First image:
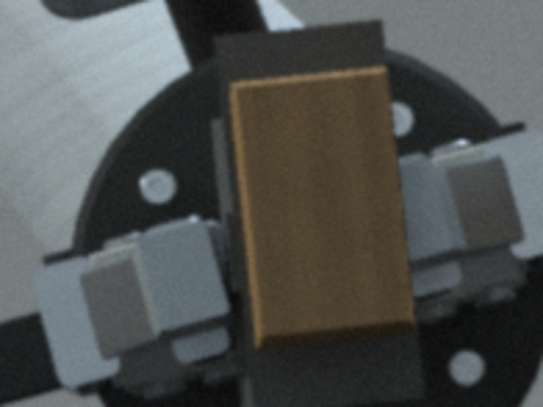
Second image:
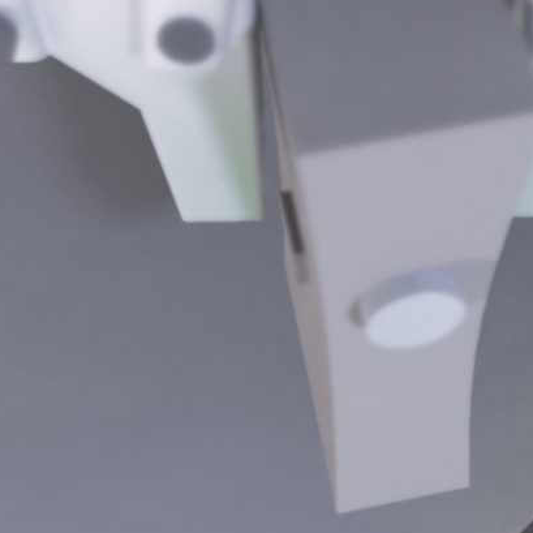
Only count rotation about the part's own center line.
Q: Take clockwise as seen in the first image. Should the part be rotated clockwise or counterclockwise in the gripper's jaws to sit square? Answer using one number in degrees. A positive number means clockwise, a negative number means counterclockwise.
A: -9
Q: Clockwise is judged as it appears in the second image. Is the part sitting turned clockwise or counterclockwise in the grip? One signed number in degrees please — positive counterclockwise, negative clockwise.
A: 9
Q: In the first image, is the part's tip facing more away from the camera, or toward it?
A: Toward
